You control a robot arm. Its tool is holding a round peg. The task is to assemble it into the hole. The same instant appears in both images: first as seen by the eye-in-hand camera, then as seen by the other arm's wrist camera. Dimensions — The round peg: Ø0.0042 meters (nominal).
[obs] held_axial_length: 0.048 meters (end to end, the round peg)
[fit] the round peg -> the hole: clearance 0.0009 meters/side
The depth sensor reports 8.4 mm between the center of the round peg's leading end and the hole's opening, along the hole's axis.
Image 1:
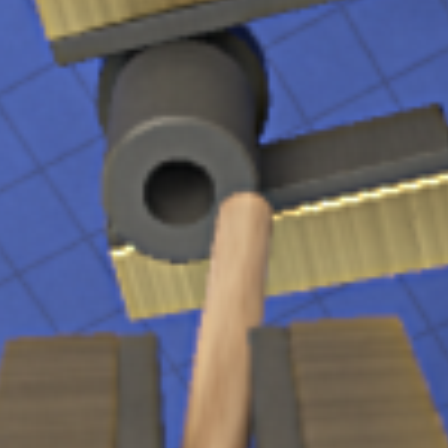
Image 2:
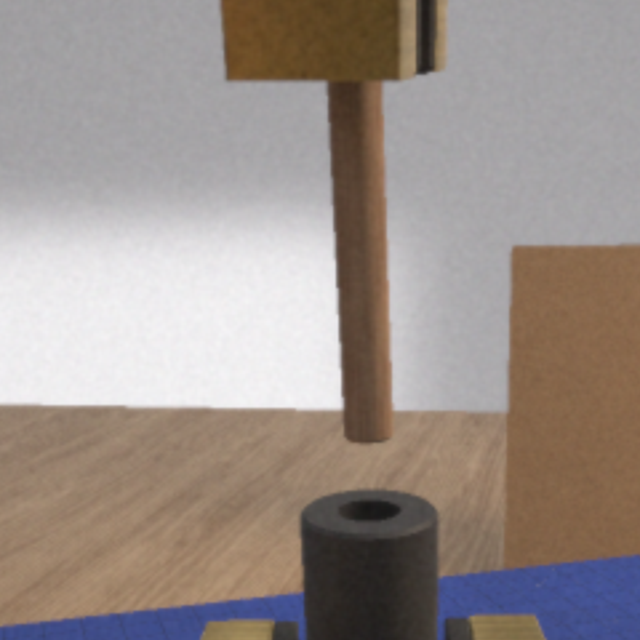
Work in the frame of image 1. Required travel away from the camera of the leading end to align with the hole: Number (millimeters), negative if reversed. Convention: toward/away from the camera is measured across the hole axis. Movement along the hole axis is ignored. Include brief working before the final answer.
Image 1: leading end at [246, 217], hole at [179, 192]
Image 2: leading end at [368, 439], hole at [369, 510]
Let g be the gap along the axis, d the offset away from image 1's camera, and s the offset to the right in image 1
s ≈ 5.3 mm
In image 1 it looks 1.6 mm out along the axis: 0.38 g + 0.92 d - 0.04 s = 1.6
In image 2 it looks 6.1 mm out along the axis: 0.94 g + 0.08 d - 0.33 s = 6.1
Solving: g = 8.5 mm, d = -1.5 mm
Answer: 1.5

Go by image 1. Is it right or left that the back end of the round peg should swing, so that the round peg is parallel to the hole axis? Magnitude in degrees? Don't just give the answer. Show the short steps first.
Leading end at [246, 217]
30 mm back along its center line: [219, 417]
If it were straight, that would be at [253, 403]
The difference has a component of 33.8 px left
At about 15.78 px/mm, that's 33.8 / 15.78 = 2.1 mm
Its back end leans asin(2.1 / 30) = 4° that way, so its leading end points right
Answer: 4 degrees right

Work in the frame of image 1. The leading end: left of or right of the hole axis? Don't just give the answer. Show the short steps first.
Leading end at [246, 217], hole at [179, 192]
Gap along the axis ≈ 8.4 mm
Pushed straight in, it lands at [244, 176]
Its miss has a component of 65.6 px right
Scale that way ≈ 12.34 px/mm
Offset = 65.6 / 12.34 = 5.3 mm
Answer: right

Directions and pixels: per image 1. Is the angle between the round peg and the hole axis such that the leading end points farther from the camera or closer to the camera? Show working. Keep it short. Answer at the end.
If it were straight, the round peg would be seen about 23° from end-on
It's seen about 25° from end-on
Its back end leans 25 - 23 = 2° farther from the camera, so its leading end points closer to the camera
Answer: closer
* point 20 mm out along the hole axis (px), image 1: [174, 298]
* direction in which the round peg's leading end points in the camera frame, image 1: [0.07, -0.49, 0.87]
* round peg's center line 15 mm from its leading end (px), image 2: [361, 253]
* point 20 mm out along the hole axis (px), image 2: [364, 287]
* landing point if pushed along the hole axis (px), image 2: [370, 531]
